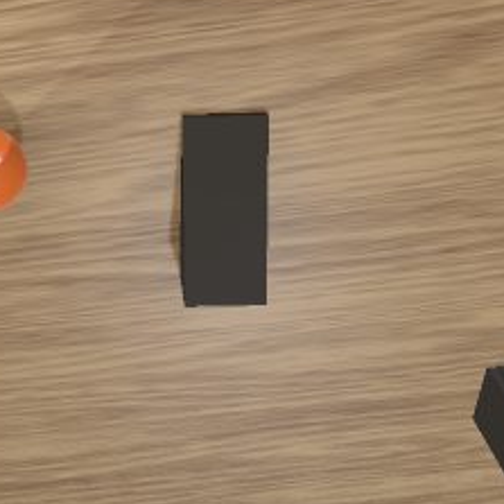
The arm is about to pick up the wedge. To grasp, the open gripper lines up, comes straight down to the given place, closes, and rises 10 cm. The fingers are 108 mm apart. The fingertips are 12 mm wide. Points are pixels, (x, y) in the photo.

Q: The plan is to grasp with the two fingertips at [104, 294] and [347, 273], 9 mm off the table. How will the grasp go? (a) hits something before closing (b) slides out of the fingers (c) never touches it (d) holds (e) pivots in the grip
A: d
